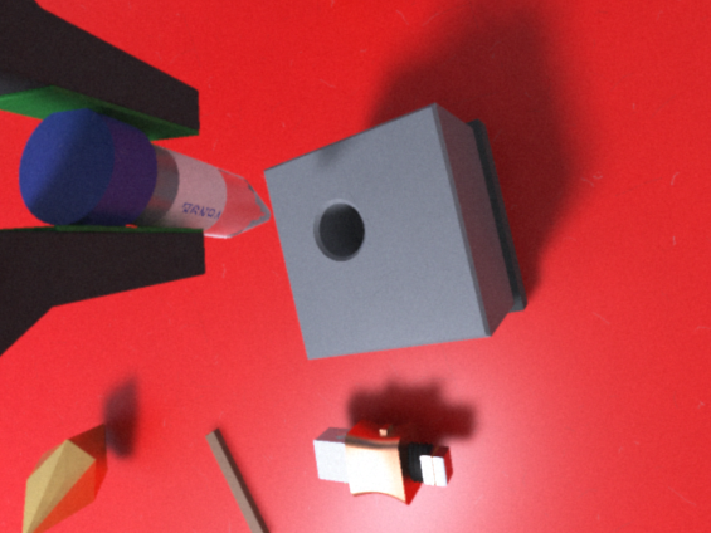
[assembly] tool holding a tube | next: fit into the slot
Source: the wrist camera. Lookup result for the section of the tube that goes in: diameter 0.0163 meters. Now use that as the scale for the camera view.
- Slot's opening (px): [338, 230]
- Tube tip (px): [264, 215]
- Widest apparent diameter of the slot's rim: 55 px
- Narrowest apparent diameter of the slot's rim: 46 px
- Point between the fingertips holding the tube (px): [170, 184]
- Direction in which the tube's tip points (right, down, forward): [0.20, 0.10, 0.97]
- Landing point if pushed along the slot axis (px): [305, 214]
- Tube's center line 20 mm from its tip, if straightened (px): [199, 216]
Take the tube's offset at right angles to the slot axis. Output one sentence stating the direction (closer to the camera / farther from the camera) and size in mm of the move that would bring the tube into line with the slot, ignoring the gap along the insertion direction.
Move it 13 mm closer to the camera.
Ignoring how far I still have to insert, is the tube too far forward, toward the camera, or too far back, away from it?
It's too far back.
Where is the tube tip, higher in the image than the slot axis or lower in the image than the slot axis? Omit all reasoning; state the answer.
Higher
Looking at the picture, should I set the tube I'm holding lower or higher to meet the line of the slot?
lower
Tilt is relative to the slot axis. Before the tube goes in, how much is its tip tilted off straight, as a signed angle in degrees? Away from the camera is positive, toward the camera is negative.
+10°
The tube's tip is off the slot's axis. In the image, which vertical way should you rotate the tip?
Up
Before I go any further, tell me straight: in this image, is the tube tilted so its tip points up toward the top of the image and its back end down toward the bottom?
No
